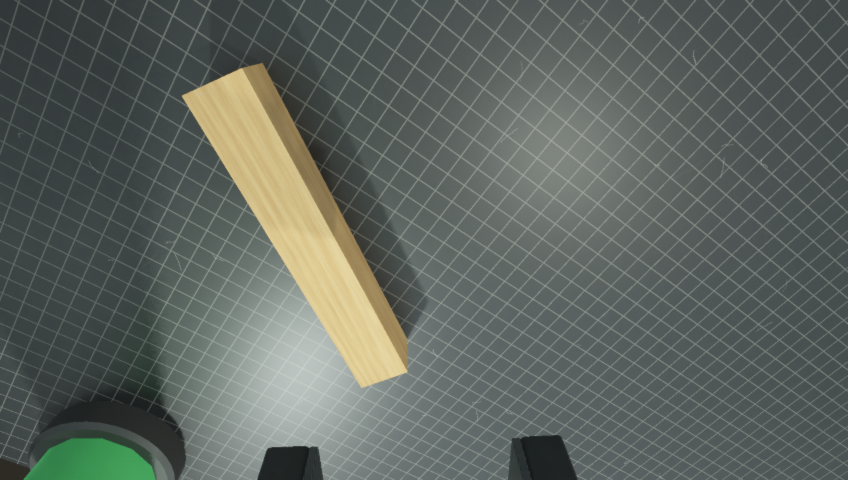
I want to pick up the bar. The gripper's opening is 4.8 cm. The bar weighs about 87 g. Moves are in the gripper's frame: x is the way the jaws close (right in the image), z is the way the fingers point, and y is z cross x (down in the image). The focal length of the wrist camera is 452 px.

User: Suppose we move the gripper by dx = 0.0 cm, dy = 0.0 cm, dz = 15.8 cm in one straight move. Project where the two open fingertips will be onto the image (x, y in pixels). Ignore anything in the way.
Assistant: (367, 229) and (451, 227)

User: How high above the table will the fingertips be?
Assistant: -1.1 cm

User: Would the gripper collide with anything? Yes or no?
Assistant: Yes
